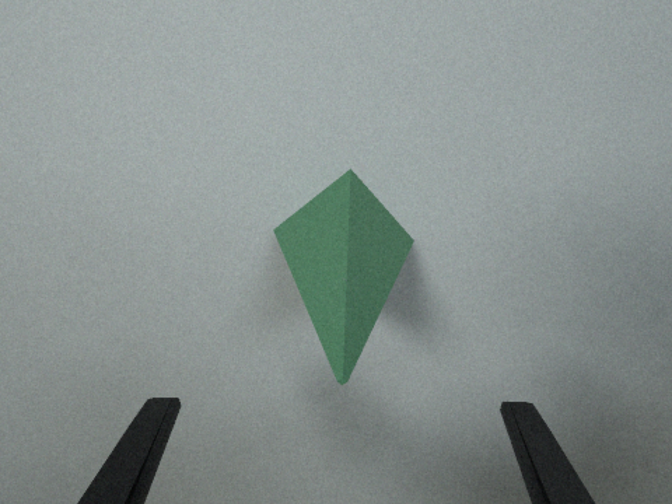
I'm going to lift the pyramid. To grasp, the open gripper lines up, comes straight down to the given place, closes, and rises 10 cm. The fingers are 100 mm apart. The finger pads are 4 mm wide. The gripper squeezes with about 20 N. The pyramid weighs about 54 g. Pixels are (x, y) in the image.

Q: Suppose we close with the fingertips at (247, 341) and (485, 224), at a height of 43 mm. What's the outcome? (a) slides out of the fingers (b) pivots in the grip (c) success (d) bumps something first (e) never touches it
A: c
